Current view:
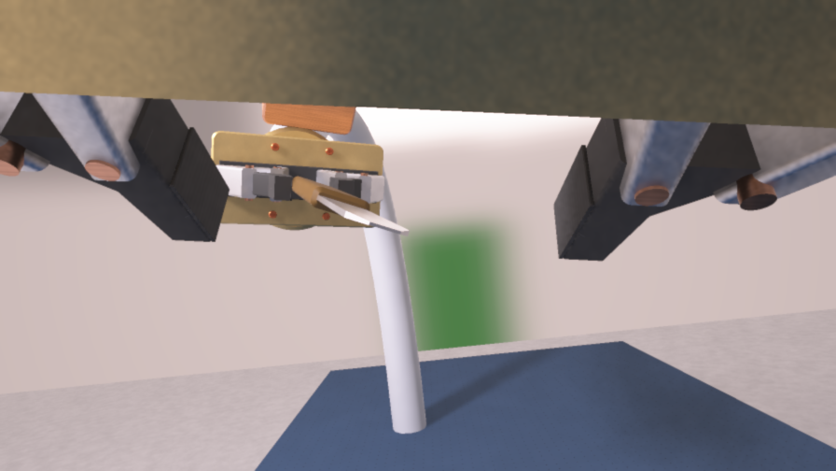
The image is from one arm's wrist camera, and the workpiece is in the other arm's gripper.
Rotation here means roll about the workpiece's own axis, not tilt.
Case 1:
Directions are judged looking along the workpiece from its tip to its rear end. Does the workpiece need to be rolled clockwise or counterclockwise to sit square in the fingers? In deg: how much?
counterclockwise, 15°
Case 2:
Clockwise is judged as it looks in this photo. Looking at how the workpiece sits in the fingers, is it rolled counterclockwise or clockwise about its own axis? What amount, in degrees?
clockwise, 15°
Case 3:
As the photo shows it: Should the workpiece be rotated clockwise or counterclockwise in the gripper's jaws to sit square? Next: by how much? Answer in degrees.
counterclockwise, 15°
